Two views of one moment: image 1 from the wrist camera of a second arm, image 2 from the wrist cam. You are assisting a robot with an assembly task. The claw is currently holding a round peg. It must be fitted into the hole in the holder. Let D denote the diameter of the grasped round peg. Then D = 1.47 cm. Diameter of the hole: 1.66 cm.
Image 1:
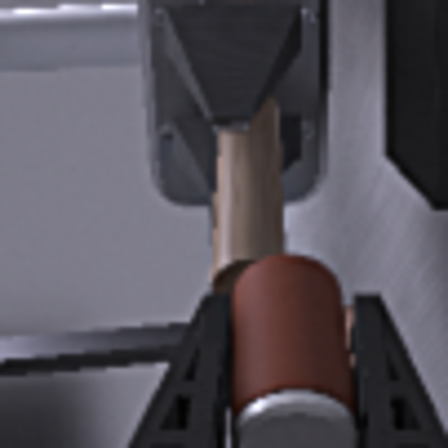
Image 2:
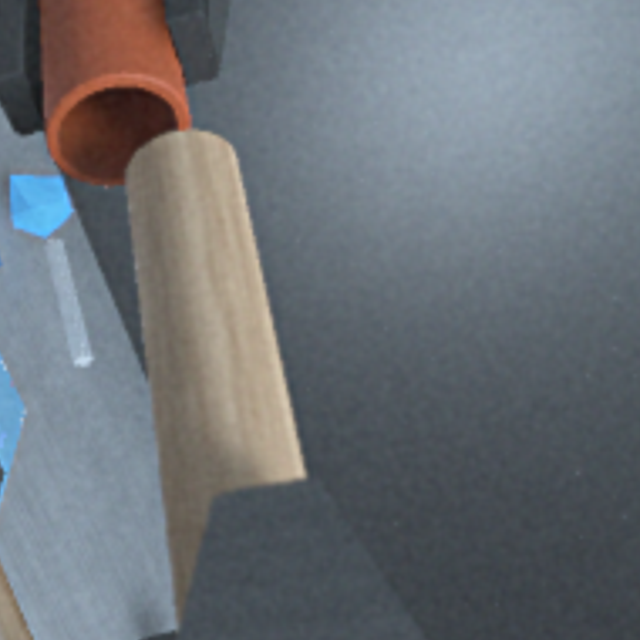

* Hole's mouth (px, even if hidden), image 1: (288, 298)
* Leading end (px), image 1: (249, 291)
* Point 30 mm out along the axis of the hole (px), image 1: (283, 212)
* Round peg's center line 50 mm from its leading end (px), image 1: (249, 164)
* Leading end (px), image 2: (180, 173)
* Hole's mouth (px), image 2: (117, 135)
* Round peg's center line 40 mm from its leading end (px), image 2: (223, 434)
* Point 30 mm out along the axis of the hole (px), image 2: (137, 307)
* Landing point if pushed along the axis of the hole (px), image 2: (174, 136)
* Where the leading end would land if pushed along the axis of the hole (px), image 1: (249, 314)
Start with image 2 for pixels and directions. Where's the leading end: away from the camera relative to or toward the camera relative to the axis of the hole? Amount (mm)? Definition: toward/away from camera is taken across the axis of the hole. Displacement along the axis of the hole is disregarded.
Away, 2.2 mm
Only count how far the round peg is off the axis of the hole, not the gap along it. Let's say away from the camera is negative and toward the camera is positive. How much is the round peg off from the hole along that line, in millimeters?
-2.2 mm
